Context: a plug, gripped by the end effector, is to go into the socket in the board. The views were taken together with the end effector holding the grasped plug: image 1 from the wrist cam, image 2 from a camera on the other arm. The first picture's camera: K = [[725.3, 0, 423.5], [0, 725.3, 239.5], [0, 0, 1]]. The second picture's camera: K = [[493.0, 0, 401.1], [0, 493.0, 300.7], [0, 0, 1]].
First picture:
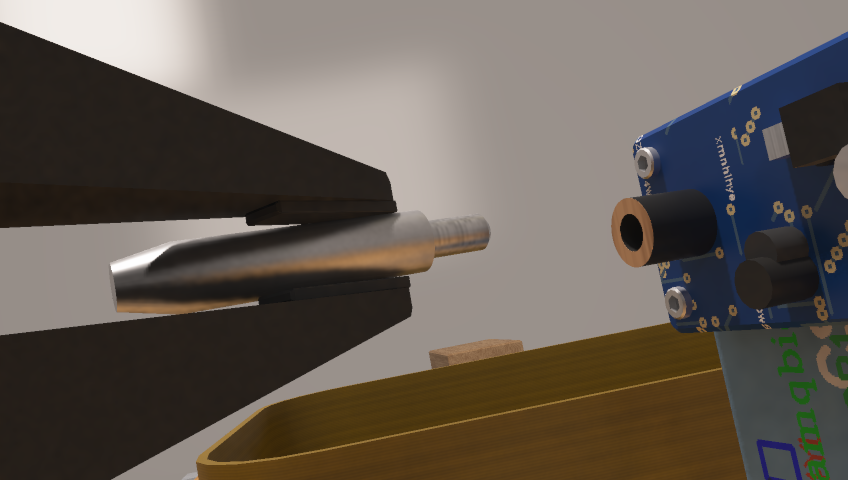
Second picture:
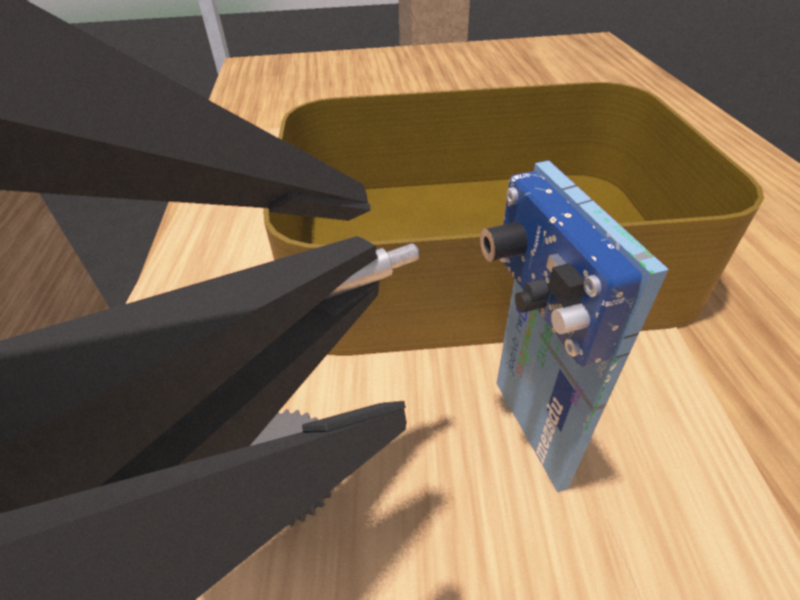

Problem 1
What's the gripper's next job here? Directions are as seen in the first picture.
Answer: Swing the plug's rear end 10° further from the camera, pivoting on its tip. Move the plug 4 mm toward the bottom of the picture. Then push it straight in.

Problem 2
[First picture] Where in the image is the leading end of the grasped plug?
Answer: (483, 231)

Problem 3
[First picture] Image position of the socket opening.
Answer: (631, 232)

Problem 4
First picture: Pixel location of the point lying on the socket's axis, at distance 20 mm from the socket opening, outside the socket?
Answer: (519, 251)

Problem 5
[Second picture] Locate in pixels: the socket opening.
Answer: (487, 245)

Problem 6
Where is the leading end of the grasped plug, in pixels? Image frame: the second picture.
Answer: (416, 251)

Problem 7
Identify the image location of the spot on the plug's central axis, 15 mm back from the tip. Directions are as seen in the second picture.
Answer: (374, 266)

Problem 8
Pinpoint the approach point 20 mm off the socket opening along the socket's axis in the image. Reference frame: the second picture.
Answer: (431, 257)

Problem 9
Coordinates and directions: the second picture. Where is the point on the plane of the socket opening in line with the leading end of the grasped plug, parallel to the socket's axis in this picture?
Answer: (488, 235)

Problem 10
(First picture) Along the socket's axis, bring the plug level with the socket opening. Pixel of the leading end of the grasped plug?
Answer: (626, 209)

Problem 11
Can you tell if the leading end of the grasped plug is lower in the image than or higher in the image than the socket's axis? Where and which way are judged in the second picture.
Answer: Higher

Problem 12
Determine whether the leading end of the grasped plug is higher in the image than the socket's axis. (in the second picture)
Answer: Yes
